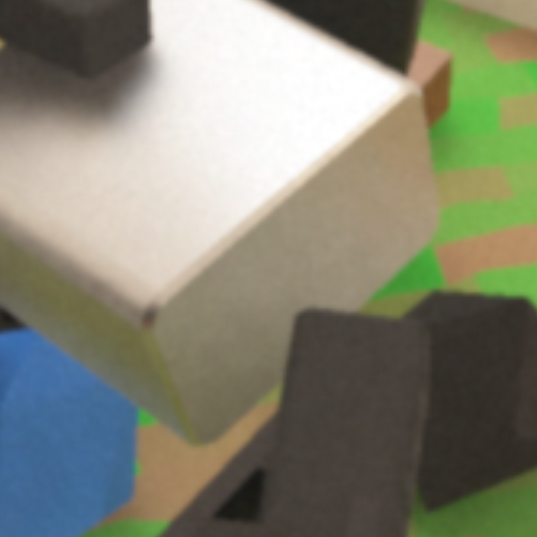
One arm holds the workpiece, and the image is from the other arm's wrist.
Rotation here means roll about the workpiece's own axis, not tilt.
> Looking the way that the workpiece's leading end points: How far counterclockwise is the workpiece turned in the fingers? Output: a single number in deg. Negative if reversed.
-15
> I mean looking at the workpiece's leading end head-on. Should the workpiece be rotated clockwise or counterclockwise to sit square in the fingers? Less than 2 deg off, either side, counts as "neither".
clockwise
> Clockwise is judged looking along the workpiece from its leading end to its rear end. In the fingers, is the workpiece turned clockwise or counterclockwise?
counterclockwise
